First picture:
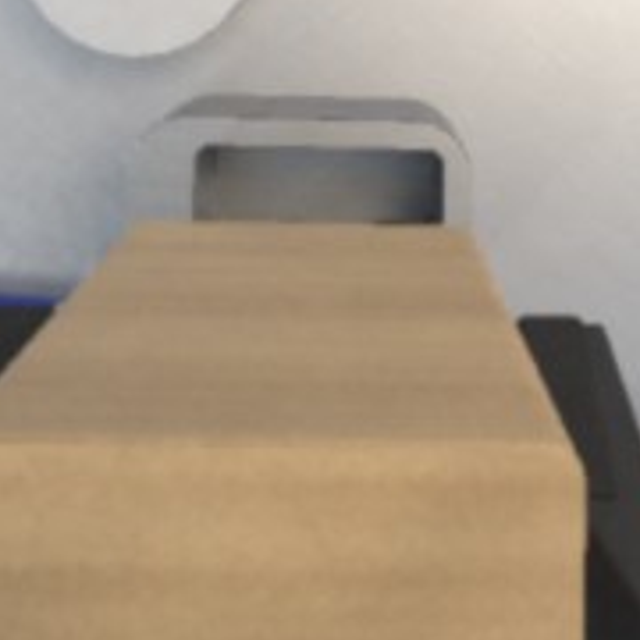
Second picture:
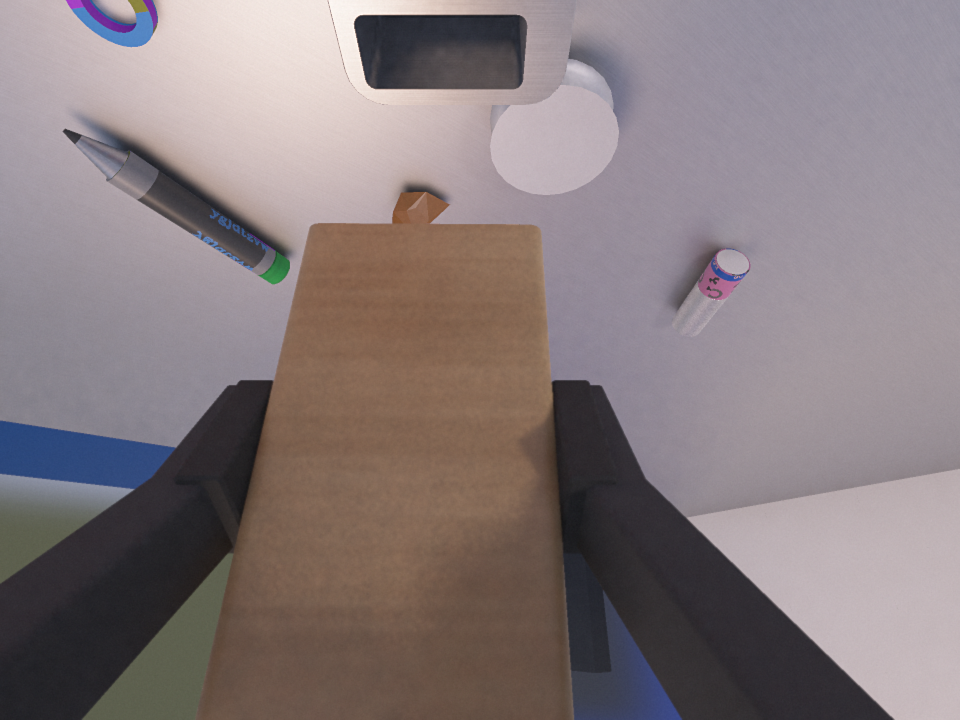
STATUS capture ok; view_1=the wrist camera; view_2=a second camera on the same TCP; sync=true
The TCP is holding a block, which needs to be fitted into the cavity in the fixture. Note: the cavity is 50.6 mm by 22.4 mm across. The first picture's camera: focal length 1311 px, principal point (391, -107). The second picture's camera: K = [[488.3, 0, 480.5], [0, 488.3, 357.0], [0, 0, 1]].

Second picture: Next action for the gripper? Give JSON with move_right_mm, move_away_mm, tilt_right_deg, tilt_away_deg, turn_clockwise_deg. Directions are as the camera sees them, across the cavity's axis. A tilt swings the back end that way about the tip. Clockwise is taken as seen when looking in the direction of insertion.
{"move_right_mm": 0.1, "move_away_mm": 0.0, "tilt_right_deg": 0, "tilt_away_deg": 0, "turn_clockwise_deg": 0}

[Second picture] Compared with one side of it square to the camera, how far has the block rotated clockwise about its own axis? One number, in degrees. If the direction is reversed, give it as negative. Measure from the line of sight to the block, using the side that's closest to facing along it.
-8.2
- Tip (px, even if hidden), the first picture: (300, 300)
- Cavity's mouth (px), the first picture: (318, 202)
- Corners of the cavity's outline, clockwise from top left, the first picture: (194, 144), (445, 149), (442, 261), (190, 256)
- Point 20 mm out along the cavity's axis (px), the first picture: (314, 221)
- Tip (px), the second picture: (429, 255)
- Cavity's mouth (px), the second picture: (442, 54)
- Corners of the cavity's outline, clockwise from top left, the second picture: (351, 14), (528, 14), (522, 89), (367, 89)
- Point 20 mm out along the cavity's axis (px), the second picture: (439, 95)
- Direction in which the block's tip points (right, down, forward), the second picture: [0.01, -0.88, 0.47]
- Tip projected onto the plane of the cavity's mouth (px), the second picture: (442, 54)
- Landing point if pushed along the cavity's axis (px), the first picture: (319, 202)
